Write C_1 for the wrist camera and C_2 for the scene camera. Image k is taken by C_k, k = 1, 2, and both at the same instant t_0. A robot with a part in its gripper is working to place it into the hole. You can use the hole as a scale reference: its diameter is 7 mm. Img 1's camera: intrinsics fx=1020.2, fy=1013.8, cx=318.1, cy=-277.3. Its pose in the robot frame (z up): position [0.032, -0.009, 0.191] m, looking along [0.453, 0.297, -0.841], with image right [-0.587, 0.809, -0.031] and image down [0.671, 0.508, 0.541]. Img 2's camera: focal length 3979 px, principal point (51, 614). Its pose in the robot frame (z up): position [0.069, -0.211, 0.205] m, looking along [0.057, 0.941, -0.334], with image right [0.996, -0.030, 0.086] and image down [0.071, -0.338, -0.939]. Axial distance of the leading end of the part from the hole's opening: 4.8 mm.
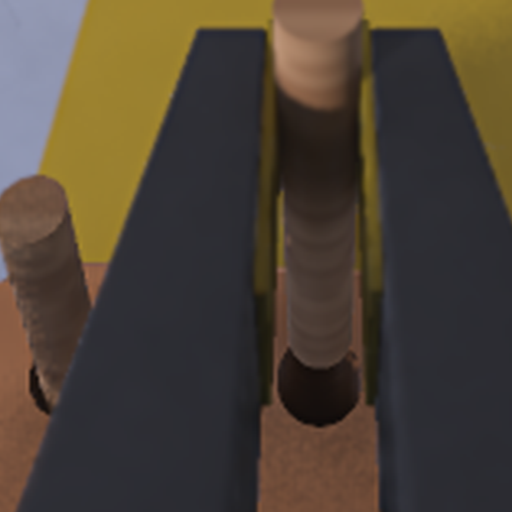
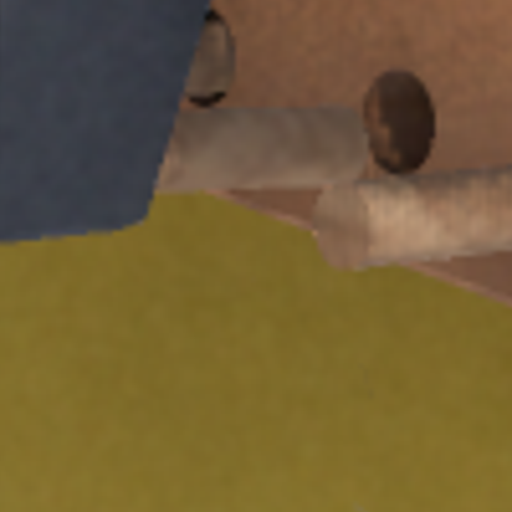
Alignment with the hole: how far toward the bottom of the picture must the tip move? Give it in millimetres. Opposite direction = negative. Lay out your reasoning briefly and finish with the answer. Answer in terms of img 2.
Tip at (341, 145), hole at (398, 122)
Gap along the axis ≈ 4.8 mm
Pushed straight in, it lands at (396, 140)
Its miss has a component of 17.6 px toward the bottom of the picture
Scale that way ≈ 15.46 px/mm
Offset = 17.6 / 15.46 = 1.1 mm
Answer: -1.1
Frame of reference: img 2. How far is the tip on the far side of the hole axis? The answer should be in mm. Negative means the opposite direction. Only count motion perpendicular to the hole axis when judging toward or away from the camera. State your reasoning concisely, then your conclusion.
Img 2: tip at (341, 145), hole at (398, 122)
Img 1: tip at (320, 333), hole at (319, 379)
Let g be the gap along the axis, d the offset away from img 2's camera, and s the offset downward in img 2
s ≈ 1.1 mm
In img 2 it looks 3.7 mm out along the axis: 0.74 g + 0.68 d = 3.7
In img 1 it looks 0.0 mm across the axis (right is positive): 0.97 d - 0.26 s = 0.0
Solving: g = 4.7 mm, d = 0.3 mm
Answer: 0.3
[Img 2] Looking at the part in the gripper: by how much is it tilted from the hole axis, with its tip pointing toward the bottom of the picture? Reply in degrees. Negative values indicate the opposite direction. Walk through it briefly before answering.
Tip at (341, 145)
10 mm back along its center line: (224, 149)
If it were straight, that would be at (223, 156)
The difference has a component of 7.4 px toward the top of the picture
At about 15.99 px/mm, that's 7.4 / 15.99 = 0.5 mm
Its rear end leans asin(0.5 / 10) = 3° that way, so its tip points toward the bottom of the picture
Answer: 3
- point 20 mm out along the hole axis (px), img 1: (319, 239)
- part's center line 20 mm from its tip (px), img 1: (319, 196)
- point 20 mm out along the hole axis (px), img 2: (161, 144)
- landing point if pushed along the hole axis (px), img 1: (320, 363)
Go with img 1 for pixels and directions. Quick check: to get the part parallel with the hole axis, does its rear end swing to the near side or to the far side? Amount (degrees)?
3° to the far side
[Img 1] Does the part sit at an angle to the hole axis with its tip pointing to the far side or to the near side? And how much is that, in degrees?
3° to the far side
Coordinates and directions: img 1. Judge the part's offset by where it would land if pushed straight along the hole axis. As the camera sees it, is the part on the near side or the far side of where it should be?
the far side
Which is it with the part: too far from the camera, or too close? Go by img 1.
Too far from the camera, 1.2 mm.
